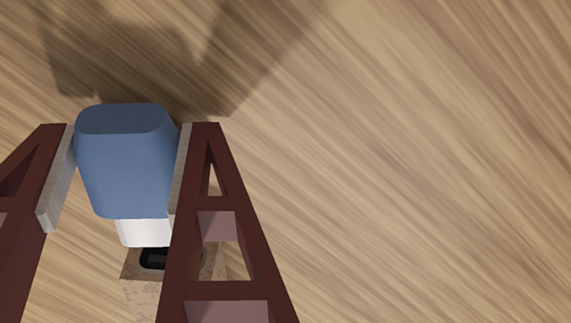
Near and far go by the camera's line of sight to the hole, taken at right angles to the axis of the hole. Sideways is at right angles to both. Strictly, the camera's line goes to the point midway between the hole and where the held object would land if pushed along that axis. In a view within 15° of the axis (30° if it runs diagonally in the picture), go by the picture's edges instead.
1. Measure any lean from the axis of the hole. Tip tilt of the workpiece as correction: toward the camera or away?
As correction, the tip should be tilted 3.2° away from the camera.

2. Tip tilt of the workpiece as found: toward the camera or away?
As found, the tip is tilted 3.2° toward the camera.

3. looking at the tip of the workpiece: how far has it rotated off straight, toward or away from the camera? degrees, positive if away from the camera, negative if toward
-3.2°

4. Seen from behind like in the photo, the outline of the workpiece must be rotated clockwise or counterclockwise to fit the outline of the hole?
clockwise

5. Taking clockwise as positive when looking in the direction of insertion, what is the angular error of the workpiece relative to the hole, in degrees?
-5.3°

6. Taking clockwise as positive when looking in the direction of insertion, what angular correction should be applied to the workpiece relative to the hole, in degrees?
5.3°

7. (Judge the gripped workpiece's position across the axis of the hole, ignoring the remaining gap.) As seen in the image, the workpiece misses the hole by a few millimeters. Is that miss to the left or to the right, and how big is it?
To the left, 2.2 mm

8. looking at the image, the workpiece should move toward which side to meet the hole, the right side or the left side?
the right side
